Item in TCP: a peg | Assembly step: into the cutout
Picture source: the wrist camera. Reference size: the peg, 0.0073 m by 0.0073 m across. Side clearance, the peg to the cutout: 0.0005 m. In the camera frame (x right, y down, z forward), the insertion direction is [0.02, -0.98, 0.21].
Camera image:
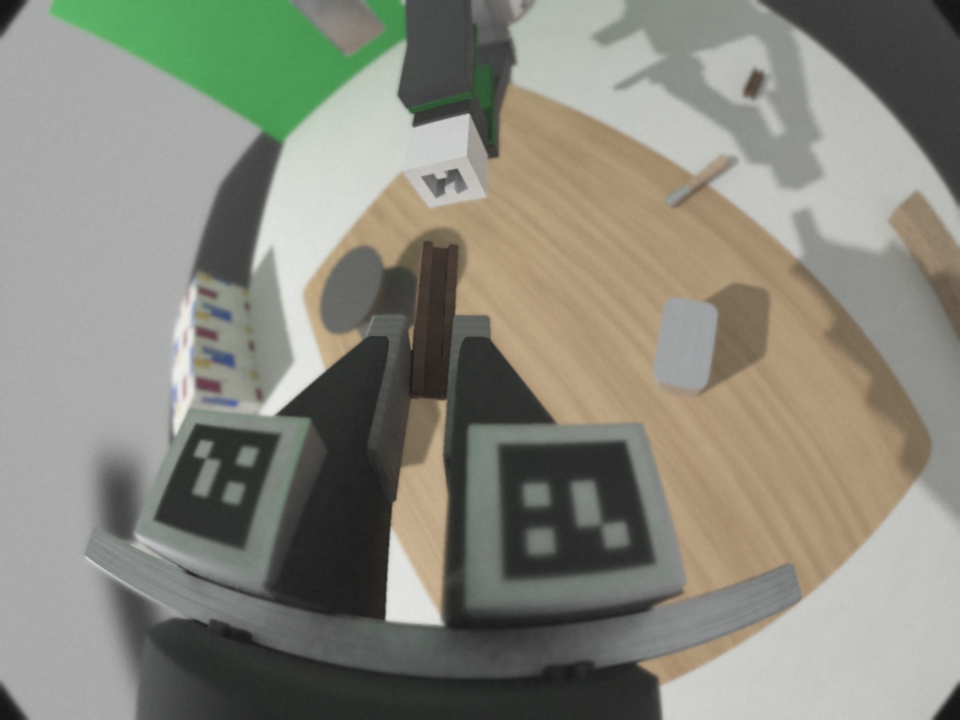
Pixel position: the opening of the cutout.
(446, 184)
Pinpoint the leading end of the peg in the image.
(438, 249)
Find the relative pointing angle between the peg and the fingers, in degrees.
34°
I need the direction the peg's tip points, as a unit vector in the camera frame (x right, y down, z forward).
[0.02, -0.98, 0.21]
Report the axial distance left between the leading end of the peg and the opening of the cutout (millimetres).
13.8 mm
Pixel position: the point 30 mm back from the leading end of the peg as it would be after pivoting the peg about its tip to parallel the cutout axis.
(429, 392)
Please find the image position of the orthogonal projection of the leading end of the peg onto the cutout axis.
(441, 236)
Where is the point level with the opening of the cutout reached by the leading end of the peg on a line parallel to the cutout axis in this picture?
(443, 198)
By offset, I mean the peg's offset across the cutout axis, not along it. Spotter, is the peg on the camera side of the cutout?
No
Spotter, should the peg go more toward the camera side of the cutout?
Yes
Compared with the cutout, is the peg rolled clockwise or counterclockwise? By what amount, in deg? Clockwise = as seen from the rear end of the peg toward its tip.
Clockwise, 32°
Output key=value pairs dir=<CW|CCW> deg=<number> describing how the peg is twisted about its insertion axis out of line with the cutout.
dir=CW deg=32
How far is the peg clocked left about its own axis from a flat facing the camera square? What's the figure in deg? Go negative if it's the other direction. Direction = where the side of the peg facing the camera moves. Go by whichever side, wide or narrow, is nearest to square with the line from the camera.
-7
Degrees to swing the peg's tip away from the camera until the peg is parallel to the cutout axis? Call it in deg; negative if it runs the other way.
0
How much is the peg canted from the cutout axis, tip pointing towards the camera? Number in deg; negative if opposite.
0
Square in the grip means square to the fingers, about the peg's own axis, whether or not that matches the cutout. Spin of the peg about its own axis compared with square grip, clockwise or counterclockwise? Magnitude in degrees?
Clockwise, 14°
